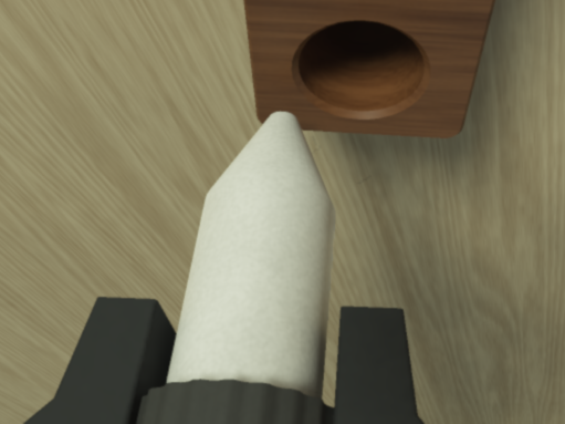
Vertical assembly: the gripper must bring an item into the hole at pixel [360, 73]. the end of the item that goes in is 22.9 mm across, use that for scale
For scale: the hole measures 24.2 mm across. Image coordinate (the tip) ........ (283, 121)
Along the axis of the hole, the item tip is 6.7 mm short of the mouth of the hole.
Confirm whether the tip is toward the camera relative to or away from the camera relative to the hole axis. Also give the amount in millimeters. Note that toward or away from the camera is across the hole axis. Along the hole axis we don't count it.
8.2 mm away
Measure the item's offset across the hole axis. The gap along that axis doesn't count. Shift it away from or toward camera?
Toward
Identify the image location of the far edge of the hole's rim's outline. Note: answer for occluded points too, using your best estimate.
(354, 115)
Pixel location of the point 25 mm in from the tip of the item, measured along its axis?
(267, 233)
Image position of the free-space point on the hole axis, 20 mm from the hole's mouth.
(356, 156)
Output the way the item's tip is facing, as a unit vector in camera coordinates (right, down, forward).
[0.05, -0.80, 0.60]
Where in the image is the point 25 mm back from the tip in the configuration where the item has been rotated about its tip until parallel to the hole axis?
(268, 232)
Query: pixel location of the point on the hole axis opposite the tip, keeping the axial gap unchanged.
(359, 99)
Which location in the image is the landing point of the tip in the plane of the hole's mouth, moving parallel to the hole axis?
(287, 95)
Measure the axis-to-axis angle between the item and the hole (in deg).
1
